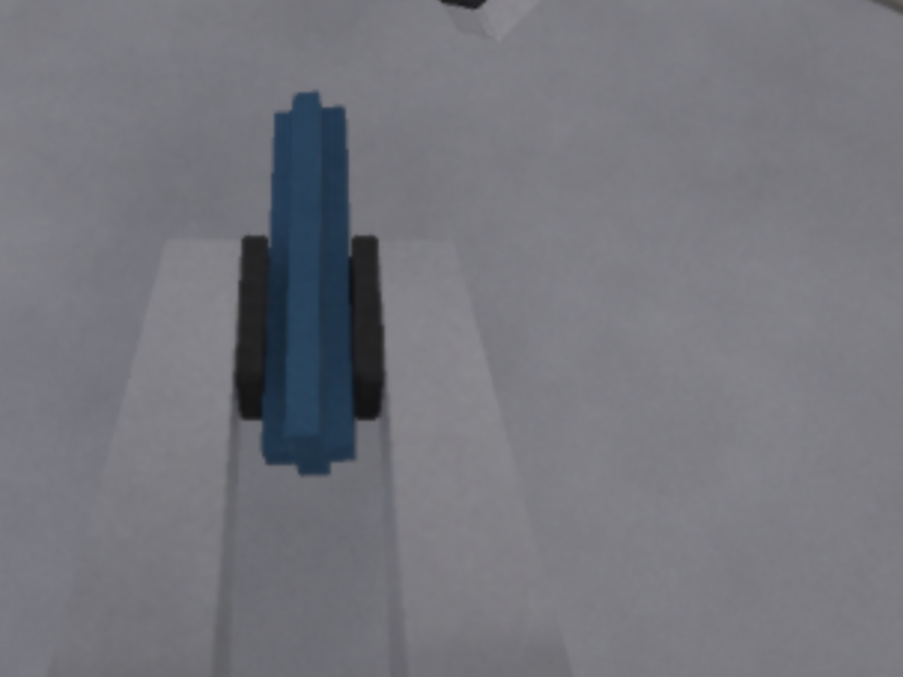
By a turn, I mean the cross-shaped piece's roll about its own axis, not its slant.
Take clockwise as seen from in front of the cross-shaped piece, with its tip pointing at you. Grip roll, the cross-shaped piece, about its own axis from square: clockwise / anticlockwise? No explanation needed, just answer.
Clockwise

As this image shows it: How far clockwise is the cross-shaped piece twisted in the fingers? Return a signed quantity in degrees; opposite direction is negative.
-8

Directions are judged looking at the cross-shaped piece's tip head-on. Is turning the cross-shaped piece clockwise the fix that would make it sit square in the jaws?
No

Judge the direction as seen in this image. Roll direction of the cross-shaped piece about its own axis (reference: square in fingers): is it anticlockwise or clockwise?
Anticlockwise
